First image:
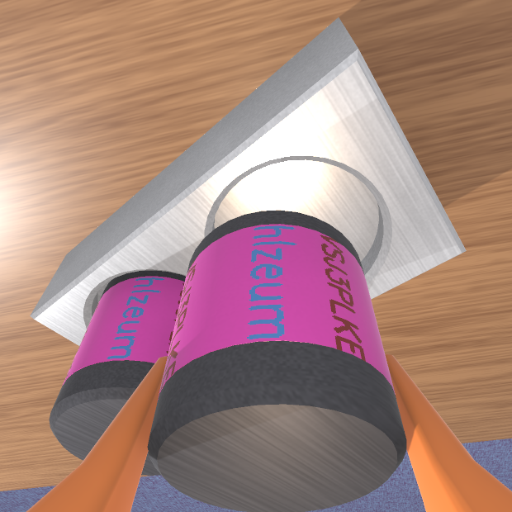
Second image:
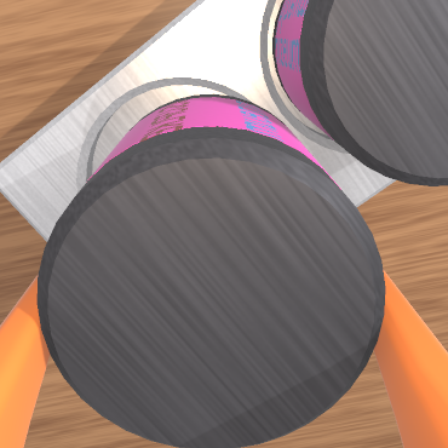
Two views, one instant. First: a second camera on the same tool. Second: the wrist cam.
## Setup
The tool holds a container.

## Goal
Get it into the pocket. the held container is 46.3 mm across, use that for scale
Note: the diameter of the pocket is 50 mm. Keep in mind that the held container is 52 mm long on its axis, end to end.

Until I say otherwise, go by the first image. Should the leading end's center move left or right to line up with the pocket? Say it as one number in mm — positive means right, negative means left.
6.7
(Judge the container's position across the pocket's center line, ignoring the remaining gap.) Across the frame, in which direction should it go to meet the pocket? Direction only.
right
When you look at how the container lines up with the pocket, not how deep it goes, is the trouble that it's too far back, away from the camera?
Yes
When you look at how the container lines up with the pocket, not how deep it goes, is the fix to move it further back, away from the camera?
No
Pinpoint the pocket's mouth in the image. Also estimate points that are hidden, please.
(297, 247)
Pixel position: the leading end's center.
(275, 283)
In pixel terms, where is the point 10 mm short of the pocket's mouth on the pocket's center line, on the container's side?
(299, 268)
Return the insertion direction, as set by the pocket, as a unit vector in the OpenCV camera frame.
[-0.01, -0.71, 0.71]
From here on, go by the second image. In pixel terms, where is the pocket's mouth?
(183, 186)
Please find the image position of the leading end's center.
(209, 196)
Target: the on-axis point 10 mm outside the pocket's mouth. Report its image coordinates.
(181, 198)
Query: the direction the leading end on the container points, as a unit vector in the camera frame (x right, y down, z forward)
[0.00, -0.29, 0.96]
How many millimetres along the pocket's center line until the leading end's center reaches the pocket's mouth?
14.2 mm
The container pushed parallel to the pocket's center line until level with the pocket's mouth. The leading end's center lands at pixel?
(209, 179)
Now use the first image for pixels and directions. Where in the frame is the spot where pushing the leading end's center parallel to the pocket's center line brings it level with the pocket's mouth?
(274, 251)
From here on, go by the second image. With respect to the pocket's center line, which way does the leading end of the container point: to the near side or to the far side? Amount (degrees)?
0°
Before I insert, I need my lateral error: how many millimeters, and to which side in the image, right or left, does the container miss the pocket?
6.5 mm, right
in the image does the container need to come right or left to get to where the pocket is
left
